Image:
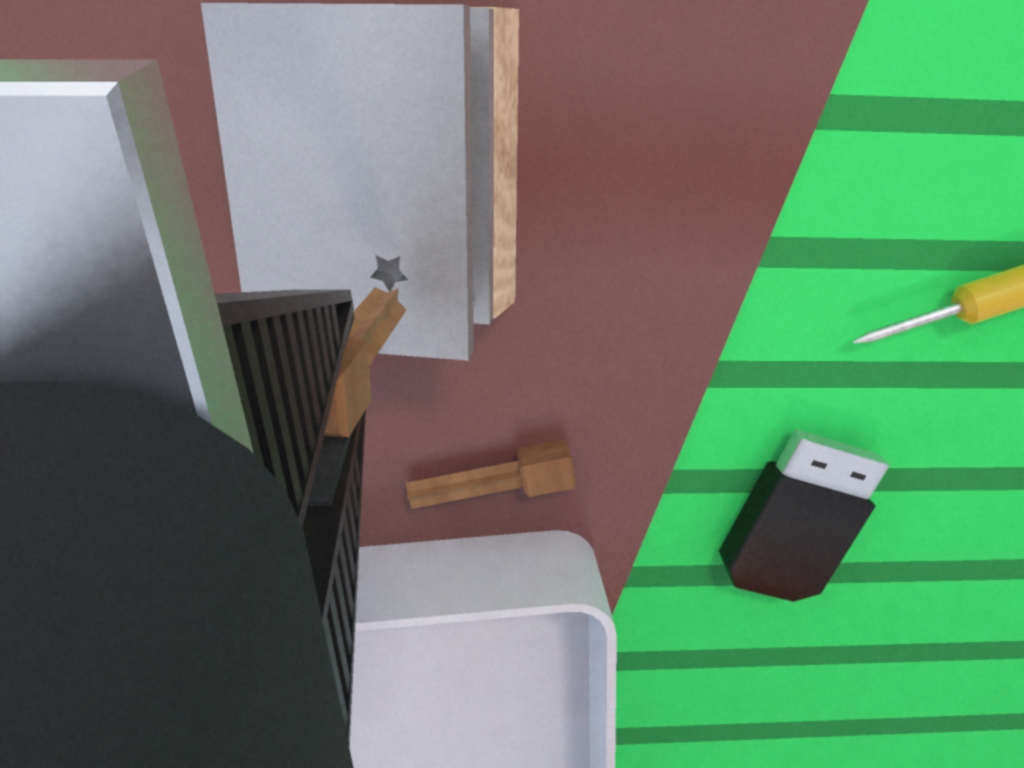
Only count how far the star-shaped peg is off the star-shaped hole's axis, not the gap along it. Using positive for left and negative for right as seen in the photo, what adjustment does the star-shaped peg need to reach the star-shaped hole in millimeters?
+2 mm
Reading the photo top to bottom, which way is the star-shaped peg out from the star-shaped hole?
Toward the bottom
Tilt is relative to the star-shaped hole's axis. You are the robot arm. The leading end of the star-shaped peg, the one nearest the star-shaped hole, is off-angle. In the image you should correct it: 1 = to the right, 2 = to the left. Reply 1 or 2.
1
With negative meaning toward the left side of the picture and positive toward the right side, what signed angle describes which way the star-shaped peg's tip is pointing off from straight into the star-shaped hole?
-4.6°
